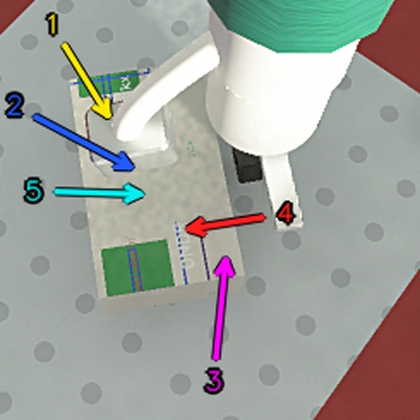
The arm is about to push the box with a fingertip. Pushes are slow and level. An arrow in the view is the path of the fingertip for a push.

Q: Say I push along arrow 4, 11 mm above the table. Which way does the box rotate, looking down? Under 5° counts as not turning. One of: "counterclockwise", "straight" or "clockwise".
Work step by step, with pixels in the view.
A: The push goes from [262, 217] to [189, 228].
In the view, it goes mostly left.
The center of mass is at [153, 185]. Projected to the push's height, it's at [153, 191].
The push's line passes below the center of mass.
Pushing left, below the center of mass, turns it clockwise.
Answer: clockwise
